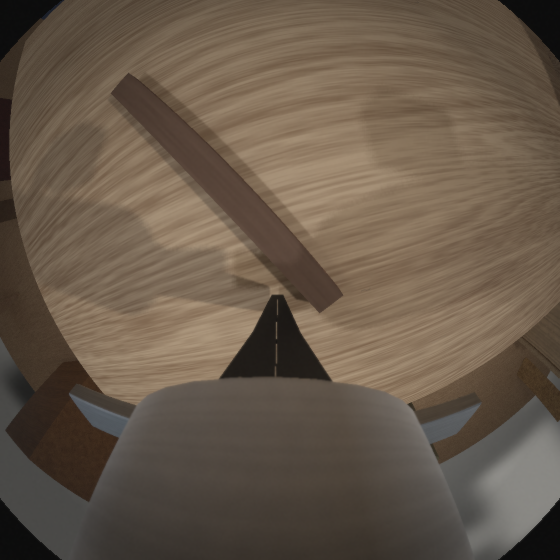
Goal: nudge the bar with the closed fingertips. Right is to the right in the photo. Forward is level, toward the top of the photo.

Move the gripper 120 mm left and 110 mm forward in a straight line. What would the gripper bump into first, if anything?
Nothing
